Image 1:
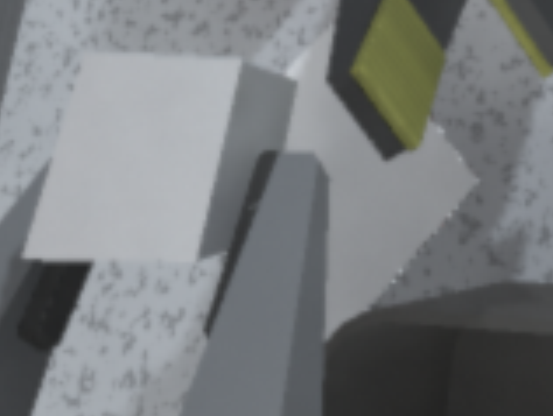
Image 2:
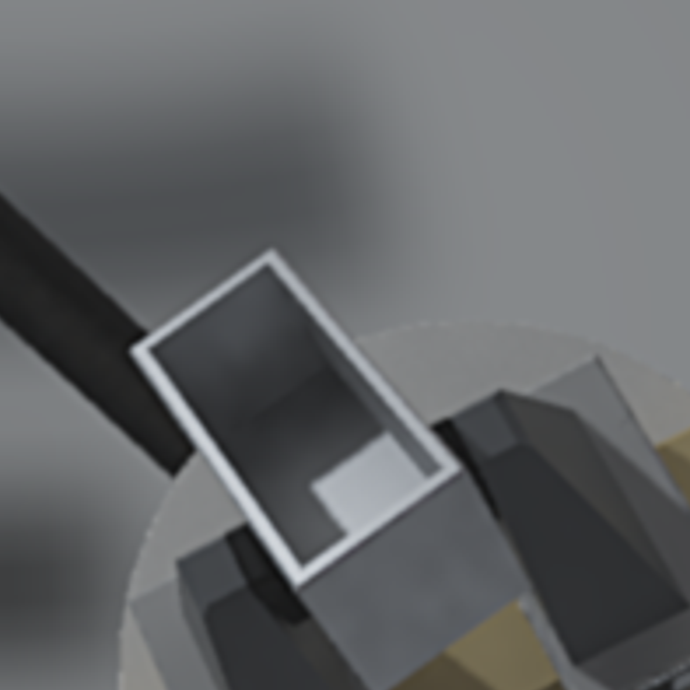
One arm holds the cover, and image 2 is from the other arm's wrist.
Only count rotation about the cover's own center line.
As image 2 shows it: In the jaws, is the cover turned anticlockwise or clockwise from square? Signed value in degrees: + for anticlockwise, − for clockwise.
8.9
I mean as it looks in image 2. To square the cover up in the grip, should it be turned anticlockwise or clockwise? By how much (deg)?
clockwise, 8.9 degrees
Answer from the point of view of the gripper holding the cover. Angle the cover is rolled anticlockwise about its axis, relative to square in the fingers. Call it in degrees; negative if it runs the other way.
-8.9
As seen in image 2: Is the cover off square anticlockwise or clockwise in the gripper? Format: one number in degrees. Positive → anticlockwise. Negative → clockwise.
8.9
